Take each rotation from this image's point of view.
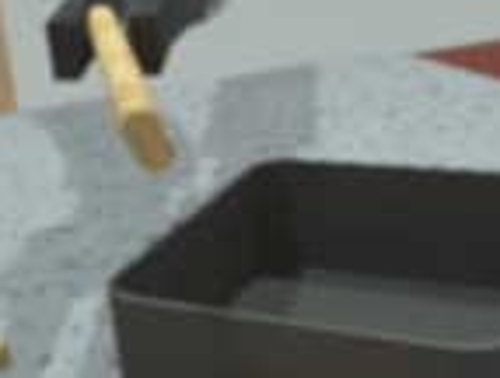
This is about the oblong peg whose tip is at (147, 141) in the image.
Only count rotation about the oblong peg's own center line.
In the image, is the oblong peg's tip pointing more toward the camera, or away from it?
Toward

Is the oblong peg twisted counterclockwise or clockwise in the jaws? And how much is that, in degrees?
Counterclockwise, 22°
